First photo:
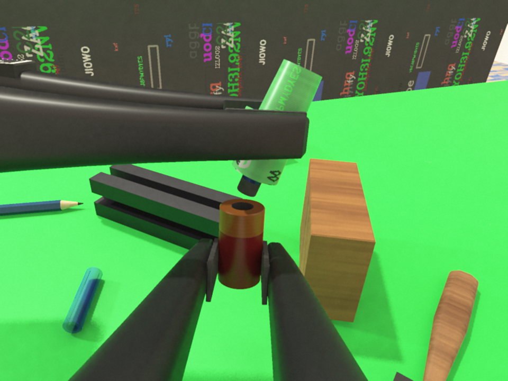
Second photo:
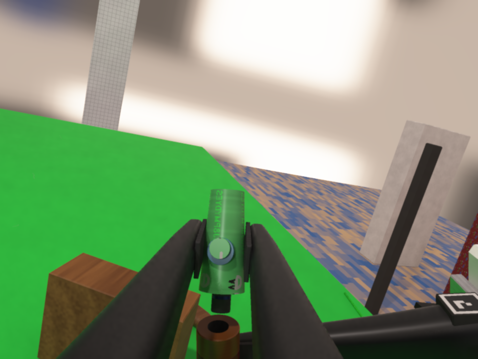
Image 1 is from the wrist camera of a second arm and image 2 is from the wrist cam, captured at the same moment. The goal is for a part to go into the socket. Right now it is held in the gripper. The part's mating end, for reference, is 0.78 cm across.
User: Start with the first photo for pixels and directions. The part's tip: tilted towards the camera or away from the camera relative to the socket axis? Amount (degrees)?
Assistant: 0 degrees
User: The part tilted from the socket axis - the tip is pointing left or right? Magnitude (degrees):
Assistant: 21 degrees left
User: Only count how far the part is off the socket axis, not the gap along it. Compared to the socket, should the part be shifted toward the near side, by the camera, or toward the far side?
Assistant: Toward the far side, 0.8 mm.
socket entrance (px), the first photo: (242, 206)
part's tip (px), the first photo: (246, 192)
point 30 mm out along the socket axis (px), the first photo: (246, 127)
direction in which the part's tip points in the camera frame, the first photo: [-0.40, 0.87, 0.30]
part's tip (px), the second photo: (220, 311)
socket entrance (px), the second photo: (218, 326)
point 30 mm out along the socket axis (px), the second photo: (218, 256)
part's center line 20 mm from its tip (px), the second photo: (223, 260)
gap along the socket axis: 6.0 mm
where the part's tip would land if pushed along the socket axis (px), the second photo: (220, 324)
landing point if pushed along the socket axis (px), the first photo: (245, 207)
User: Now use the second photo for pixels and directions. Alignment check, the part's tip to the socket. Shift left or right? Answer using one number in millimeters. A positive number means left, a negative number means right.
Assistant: 0.9
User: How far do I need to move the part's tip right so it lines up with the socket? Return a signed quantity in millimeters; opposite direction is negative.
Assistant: -0.9
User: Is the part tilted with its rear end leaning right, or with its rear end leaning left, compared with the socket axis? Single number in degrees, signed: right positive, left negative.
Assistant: 3
